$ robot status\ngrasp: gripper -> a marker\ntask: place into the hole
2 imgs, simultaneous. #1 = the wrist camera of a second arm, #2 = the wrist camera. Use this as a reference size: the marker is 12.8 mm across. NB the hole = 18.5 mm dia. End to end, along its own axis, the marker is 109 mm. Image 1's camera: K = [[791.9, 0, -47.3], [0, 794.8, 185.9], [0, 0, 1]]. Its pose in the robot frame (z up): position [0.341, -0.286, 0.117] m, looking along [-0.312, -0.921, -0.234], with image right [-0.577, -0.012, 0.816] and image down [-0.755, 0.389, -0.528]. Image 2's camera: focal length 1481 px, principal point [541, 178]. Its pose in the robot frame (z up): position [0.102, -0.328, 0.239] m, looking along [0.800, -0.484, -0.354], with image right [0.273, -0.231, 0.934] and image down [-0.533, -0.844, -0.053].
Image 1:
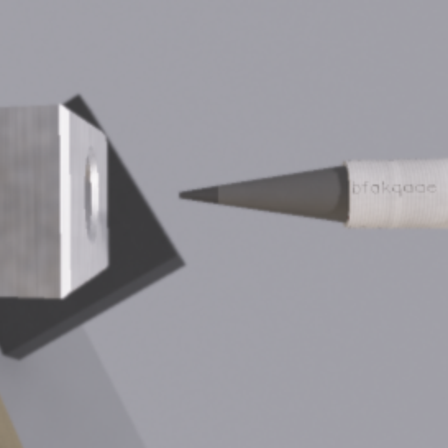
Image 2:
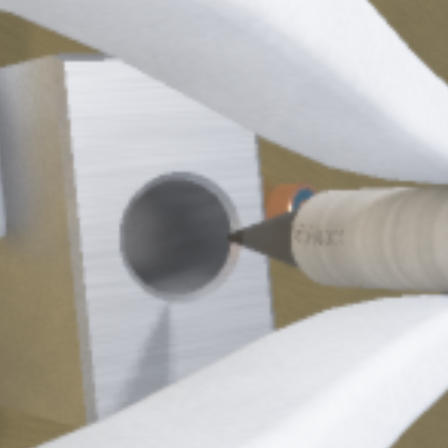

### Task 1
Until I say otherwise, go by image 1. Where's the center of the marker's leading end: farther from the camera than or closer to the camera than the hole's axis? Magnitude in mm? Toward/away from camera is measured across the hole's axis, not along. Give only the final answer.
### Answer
0.0 mm
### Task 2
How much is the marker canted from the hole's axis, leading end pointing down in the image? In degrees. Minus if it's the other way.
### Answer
0.0
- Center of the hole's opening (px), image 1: [91, 195]
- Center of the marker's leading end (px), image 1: [178, 195]
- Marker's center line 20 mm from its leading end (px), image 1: [285, 194]
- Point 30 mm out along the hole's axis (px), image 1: [245, 194]
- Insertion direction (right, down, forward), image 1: [-0.95, 0.01, 0.30]
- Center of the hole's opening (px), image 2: [182, 237]
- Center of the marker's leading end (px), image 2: [231, 237]
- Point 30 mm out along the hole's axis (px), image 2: [270, 237]
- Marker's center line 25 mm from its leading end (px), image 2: [313, 238]
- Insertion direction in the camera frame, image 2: [-0.62, 0.03, 0.79]
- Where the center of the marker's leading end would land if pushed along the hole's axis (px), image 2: [182, 237]
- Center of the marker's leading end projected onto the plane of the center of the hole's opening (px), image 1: [91, 195]
